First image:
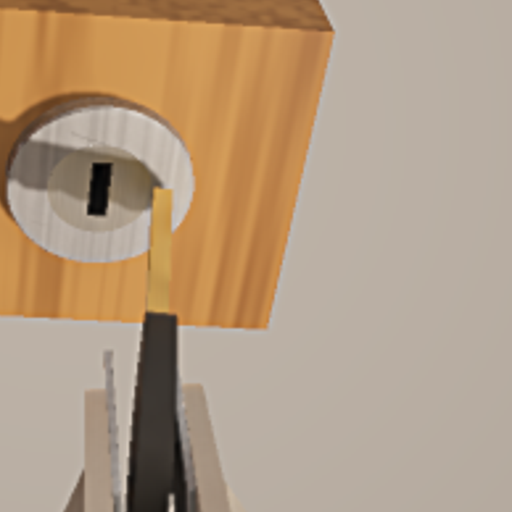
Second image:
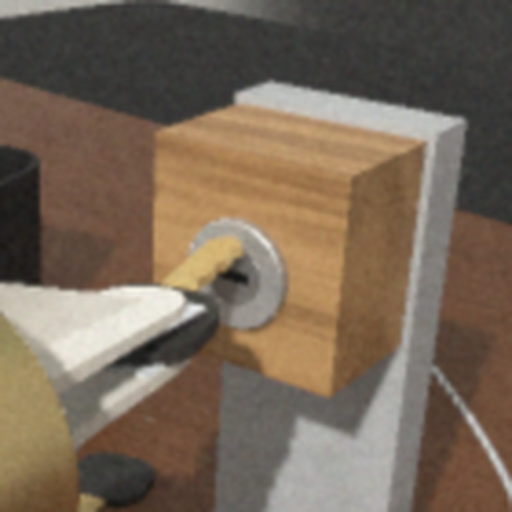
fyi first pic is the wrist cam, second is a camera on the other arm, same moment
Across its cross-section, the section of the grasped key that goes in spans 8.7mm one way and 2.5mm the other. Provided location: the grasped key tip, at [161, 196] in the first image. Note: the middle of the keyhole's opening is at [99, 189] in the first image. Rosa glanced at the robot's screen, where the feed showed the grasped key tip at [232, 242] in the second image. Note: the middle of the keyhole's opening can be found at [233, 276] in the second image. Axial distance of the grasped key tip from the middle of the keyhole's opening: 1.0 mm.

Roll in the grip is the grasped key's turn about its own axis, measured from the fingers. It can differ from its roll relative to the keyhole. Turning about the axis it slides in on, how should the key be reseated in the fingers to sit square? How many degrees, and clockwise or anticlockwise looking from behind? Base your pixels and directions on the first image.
5 degrees anticlockwise
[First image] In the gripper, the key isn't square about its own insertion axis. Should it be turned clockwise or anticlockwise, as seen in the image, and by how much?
anticlockwise, 5°
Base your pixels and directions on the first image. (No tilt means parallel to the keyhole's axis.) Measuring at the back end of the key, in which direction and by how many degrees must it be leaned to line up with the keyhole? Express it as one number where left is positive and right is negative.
-7°
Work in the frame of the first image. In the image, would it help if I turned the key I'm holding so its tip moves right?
No
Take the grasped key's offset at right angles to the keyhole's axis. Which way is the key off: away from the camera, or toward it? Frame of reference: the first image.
away
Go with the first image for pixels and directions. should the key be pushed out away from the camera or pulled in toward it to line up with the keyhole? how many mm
pulled in toward the camera, 1.7 mm
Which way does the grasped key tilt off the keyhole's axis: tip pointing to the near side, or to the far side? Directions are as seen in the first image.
near side
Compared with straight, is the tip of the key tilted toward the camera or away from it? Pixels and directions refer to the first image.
The tip is tilted 8° toward the camera.
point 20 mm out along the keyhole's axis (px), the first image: [105, 279]
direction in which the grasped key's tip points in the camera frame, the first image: [0.09, -0.63, 0.77]
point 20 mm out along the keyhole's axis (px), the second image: [181, 302]
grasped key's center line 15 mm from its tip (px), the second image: [203, 269]
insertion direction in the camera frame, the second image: [0.58, -0.35, 0.73]
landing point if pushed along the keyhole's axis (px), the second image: [234, 241]
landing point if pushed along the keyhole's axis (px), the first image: [160, 193]
